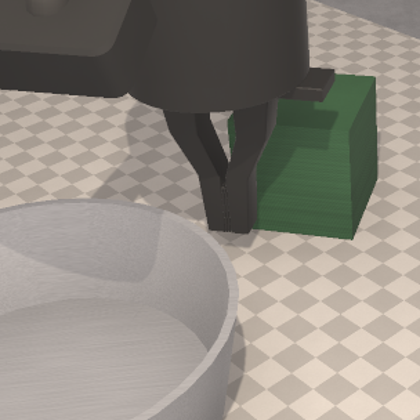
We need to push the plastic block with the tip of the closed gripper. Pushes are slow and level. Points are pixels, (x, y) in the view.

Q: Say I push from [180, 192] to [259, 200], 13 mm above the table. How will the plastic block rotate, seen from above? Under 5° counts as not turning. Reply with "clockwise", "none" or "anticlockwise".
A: anticlockwise
